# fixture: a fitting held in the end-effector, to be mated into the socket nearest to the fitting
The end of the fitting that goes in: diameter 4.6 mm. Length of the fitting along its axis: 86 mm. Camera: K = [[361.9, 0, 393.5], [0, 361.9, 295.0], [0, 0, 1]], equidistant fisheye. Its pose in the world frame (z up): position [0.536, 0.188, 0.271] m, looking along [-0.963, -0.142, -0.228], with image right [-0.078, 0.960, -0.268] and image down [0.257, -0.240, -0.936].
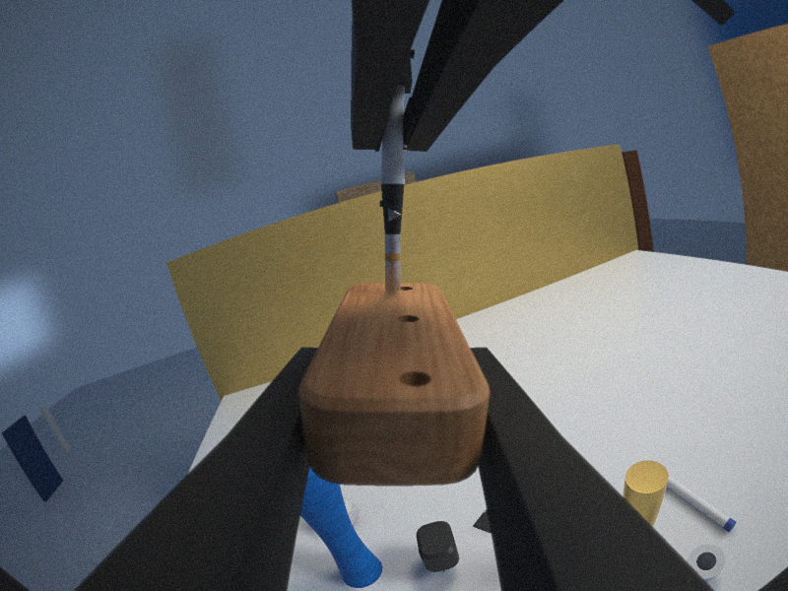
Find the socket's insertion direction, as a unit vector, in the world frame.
[0.00, -0.27, -0.96]
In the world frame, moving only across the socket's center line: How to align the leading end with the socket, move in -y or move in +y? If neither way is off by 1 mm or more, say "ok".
+y
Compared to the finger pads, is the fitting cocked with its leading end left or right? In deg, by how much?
0.0 deg
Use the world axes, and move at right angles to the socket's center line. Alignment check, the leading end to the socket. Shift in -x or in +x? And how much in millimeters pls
-x, 5.8 mm
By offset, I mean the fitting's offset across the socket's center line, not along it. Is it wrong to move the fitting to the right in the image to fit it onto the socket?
No
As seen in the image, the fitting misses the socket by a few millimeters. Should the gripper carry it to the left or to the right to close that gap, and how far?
To the right, 3.7 mm
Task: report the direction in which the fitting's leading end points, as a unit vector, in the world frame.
[0.00, -0.27, -0.96]
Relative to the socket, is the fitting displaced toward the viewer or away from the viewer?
Toward the viewer
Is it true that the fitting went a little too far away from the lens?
No
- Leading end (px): (392, 289)
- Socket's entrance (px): (404, 288)
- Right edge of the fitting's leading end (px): (400, 289)
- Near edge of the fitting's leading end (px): (392, 291)
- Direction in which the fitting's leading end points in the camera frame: [0.00, 0.97, 0.26]
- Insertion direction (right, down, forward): [0.00, 0.97, 0.26]
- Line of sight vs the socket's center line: 76.2 deg
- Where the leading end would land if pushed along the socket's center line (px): (392, 292)
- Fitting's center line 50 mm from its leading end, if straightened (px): (392, 119)
